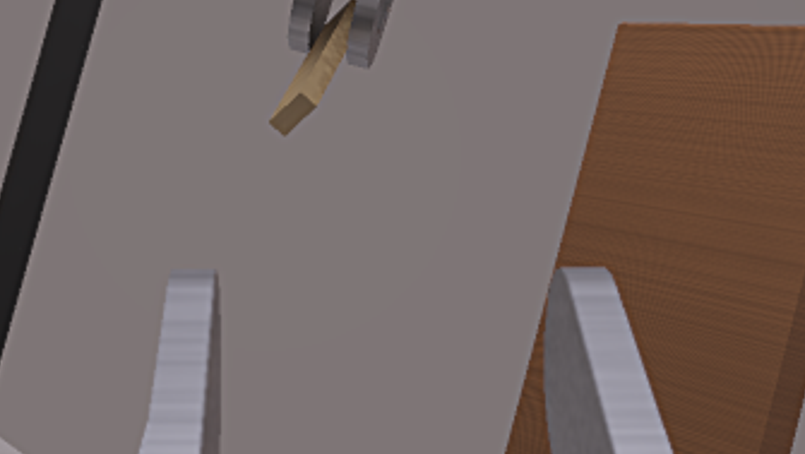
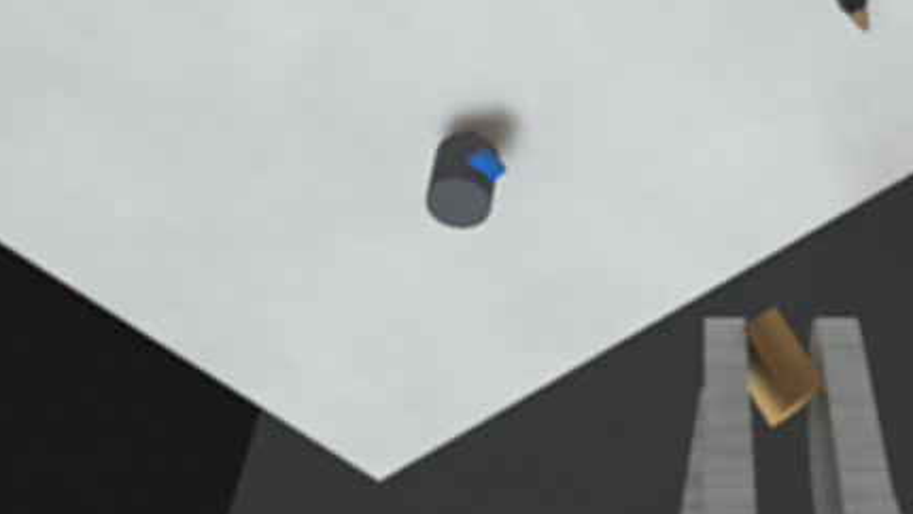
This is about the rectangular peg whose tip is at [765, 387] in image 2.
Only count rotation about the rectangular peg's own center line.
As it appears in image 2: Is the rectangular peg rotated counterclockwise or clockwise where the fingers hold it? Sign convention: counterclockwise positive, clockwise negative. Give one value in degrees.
32

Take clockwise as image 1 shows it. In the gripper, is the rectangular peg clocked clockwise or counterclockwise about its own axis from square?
Clockwise

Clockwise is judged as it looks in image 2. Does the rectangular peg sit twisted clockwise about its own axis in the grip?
No

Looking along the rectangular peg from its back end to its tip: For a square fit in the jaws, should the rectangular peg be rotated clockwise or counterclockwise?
Clockwise
